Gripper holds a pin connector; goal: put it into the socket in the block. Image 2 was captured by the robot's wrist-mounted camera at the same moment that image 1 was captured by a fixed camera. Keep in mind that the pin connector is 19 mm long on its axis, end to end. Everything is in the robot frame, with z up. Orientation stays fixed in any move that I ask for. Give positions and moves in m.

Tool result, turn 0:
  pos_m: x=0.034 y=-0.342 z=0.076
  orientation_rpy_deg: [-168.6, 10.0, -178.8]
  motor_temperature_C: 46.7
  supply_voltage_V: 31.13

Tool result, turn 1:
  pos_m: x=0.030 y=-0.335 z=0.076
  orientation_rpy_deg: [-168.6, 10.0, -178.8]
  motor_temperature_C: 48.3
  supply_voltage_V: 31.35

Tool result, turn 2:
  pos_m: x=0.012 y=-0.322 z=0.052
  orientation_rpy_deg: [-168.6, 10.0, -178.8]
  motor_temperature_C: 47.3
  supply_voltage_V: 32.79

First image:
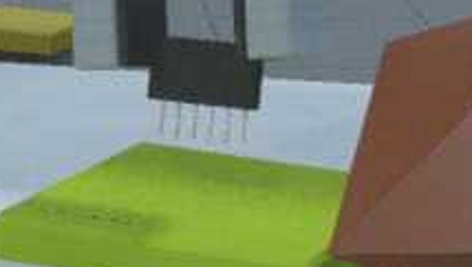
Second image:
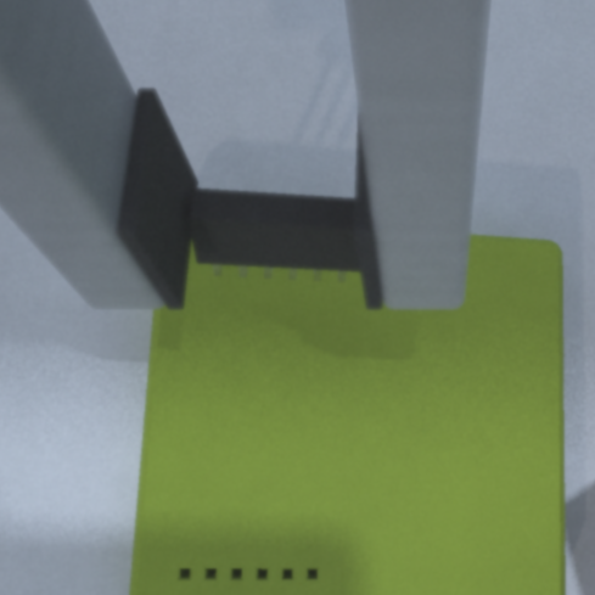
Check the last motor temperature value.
47.3 C

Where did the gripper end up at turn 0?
x=0.034 y=-0.342 z=0.076

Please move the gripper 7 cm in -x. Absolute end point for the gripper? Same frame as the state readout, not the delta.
x=-0.058 y=-0.322 z=0.052
